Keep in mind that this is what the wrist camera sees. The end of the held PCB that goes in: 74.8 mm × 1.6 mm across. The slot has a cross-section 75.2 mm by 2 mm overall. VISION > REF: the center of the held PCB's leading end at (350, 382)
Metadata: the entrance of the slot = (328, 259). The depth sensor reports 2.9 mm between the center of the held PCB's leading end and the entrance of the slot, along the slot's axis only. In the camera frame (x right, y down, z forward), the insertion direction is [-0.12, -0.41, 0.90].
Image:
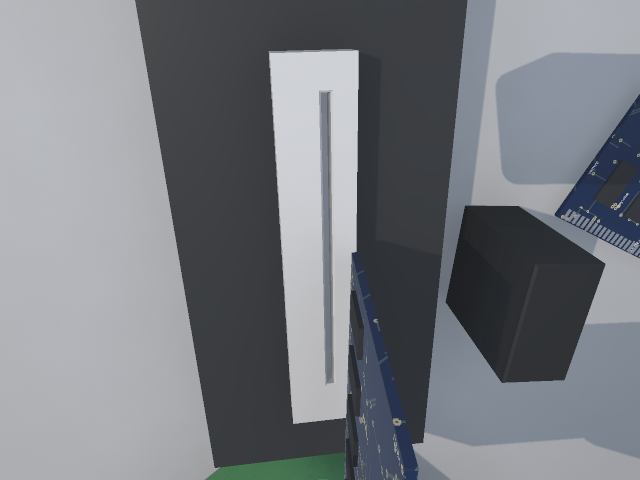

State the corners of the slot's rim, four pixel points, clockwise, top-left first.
(321, 99), (330, 98), (334, 380), (327, 381)
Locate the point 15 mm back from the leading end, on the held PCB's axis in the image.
(356, 425)
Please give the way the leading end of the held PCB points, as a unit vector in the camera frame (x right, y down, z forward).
[-0.04, -0.39, 0.92]
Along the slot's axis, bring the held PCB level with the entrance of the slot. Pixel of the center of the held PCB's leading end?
(348, 374)
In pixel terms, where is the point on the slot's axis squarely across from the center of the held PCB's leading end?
(330, 265)
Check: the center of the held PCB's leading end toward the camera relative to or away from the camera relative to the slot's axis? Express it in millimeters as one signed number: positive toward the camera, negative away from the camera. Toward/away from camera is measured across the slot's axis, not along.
-35.1
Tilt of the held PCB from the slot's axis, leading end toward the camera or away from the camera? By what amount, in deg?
3 degrees away
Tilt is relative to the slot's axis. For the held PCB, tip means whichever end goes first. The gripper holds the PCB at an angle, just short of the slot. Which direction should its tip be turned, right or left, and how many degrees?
Left, 4 degrees
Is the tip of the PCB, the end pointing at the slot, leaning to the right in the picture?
Yes
